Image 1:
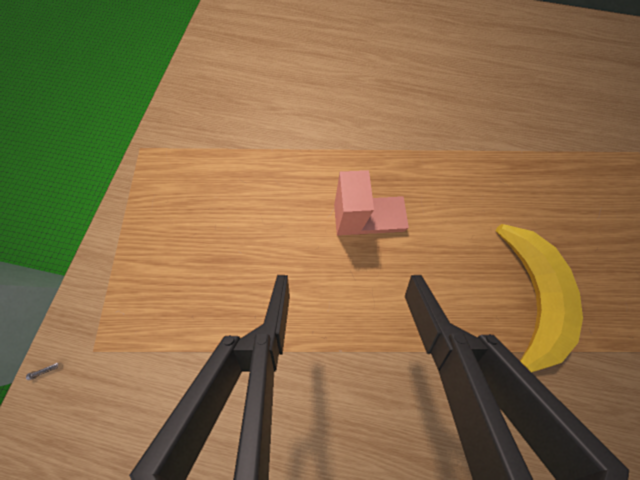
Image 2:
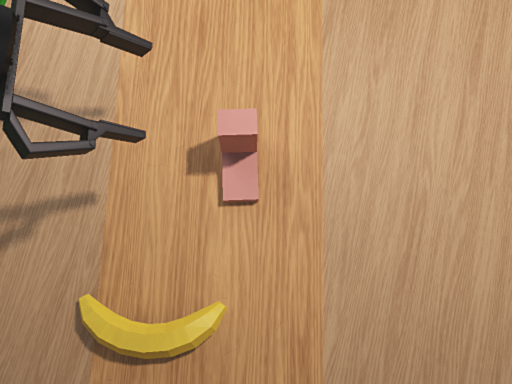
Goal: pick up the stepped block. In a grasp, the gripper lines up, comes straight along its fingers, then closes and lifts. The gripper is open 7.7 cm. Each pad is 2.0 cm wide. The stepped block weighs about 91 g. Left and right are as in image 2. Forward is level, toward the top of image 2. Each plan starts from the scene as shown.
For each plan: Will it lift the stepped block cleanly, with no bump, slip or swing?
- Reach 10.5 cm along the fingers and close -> Yes.
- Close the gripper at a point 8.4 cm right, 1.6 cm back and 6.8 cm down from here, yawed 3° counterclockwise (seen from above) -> Yes.
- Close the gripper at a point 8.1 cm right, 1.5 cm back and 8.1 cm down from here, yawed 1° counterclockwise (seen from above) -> Yes.
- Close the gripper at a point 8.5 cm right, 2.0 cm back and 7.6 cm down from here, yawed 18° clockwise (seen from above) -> Yes.
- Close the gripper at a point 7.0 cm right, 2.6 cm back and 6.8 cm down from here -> Yes.
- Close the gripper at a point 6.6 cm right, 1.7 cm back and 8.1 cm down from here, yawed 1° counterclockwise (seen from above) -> Yes.
